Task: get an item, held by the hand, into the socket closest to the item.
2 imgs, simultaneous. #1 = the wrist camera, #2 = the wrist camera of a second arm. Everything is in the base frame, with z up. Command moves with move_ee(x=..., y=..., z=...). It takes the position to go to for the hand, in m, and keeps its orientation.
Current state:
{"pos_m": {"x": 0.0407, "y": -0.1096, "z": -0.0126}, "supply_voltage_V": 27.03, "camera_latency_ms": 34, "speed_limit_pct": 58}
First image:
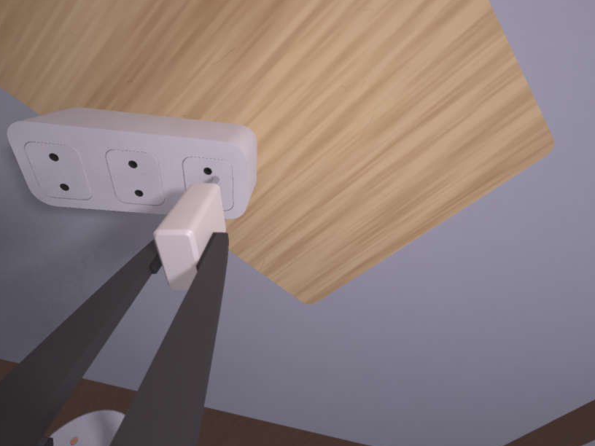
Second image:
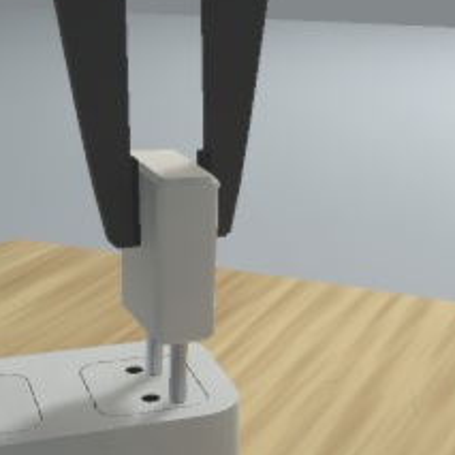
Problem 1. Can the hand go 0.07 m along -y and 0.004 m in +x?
move_ee(x=0.0447, y=-0.1796, z=-0.0126)
